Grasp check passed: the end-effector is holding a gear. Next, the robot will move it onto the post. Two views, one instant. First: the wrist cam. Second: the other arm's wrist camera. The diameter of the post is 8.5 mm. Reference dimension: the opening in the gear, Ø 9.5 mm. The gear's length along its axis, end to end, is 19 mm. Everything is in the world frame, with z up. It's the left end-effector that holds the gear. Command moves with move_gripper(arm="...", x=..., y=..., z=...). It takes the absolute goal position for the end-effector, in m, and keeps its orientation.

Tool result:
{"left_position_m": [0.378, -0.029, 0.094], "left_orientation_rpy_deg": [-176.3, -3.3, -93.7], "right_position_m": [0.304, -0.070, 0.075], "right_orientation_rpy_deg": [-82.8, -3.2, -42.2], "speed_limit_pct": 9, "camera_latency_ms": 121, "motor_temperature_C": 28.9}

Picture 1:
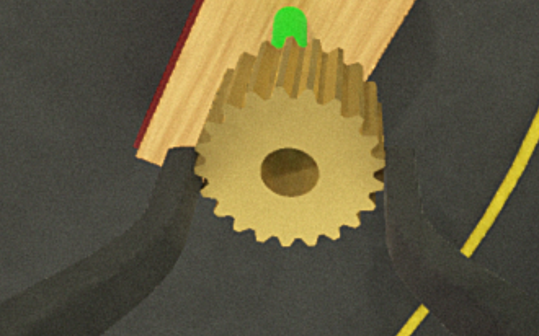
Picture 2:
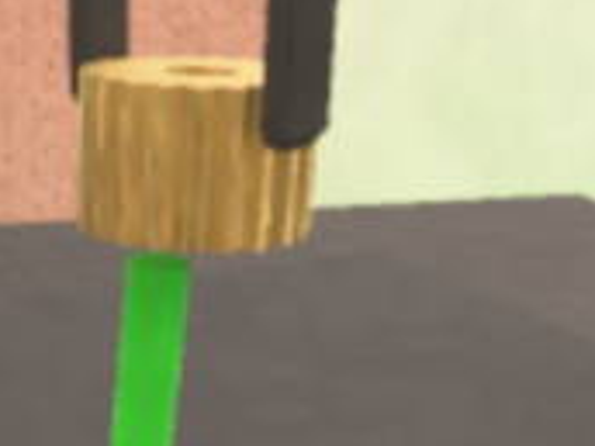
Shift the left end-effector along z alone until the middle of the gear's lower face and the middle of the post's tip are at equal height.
move_gripper(arm="left", x=0.378, y=-0.029, z=0.089)
